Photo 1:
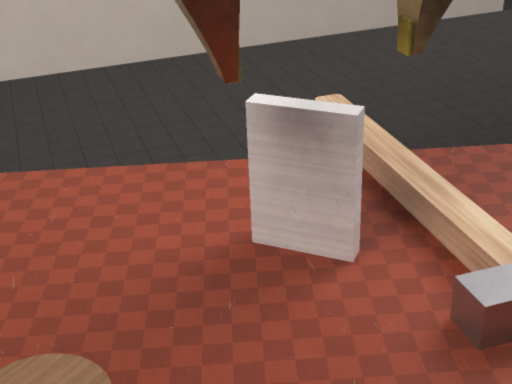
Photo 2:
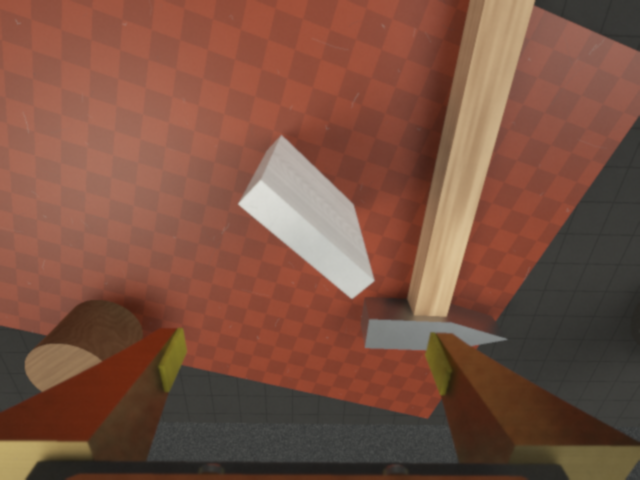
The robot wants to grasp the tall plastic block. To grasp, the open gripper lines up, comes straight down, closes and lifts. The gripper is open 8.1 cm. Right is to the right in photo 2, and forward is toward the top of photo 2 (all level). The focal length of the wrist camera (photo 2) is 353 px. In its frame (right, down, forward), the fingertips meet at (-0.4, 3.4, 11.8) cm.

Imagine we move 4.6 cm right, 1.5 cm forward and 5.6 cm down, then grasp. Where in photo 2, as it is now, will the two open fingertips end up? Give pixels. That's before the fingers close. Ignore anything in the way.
(320, 227) and (495, 231)

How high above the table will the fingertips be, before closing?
5.5 cm

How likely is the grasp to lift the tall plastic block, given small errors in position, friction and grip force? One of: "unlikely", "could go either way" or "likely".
unlikely

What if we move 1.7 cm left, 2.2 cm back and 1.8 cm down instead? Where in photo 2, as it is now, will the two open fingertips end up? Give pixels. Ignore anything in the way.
(167, 349) and (366, 352)

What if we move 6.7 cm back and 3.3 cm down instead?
(229, 395) and (390, 397)

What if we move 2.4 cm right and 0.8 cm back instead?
(258, 356) and (491, 359)

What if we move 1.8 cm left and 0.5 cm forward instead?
(127, 328) and (375, 332)
